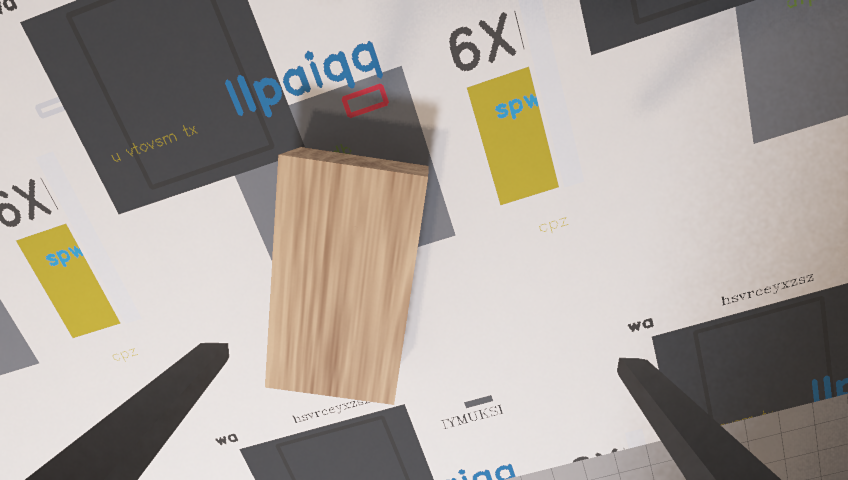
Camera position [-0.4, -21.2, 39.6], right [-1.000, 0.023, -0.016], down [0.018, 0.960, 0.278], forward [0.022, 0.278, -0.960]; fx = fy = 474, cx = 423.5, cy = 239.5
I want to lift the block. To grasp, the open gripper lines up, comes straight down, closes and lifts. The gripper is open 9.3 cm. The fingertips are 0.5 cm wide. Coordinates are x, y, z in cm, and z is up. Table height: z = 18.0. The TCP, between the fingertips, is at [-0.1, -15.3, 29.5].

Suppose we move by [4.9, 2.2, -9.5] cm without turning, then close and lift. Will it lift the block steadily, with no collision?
Yes.
